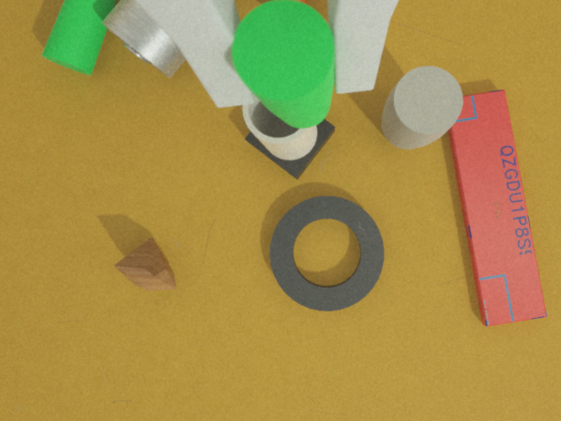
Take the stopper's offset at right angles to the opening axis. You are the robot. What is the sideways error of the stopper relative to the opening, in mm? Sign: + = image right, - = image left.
+8.8 mm
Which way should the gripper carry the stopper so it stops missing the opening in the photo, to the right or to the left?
It should carry it to the left.
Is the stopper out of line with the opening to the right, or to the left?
right
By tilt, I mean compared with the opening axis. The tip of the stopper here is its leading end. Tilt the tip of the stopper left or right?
Left
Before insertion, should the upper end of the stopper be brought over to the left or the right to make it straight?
right
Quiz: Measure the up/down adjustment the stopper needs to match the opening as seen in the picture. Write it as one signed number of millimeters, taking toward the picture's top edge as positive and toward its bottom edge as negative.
+1.7 mm
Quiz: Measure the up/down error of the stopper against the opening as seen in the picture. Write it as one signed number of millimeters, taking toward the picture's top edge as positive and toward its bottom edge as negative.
-1.7 mm
